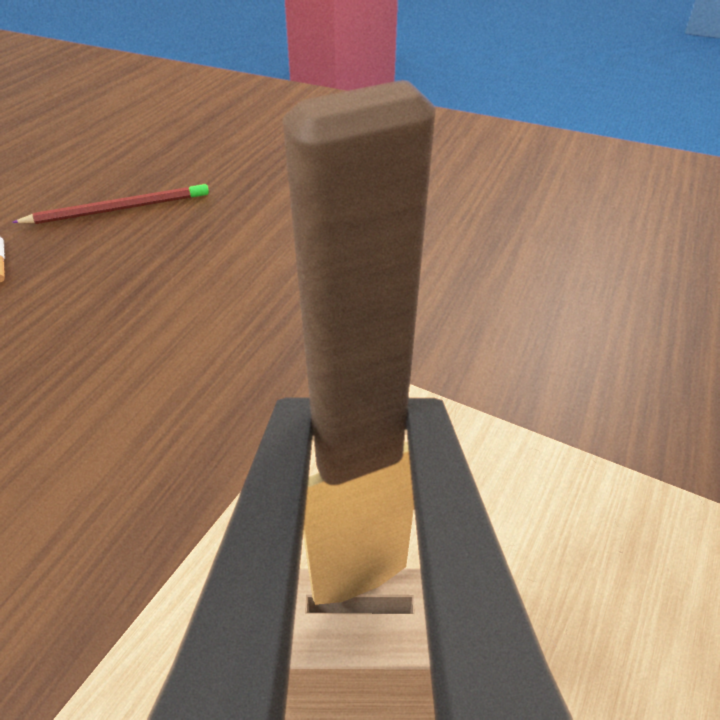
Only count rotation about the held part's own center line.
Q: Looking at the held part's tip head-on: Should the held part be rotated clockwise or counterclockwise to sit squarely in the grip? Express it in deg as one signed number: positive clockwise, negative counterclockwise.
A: -23
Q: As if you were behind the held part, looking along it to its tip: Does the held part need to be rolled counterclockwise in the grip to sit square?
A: no
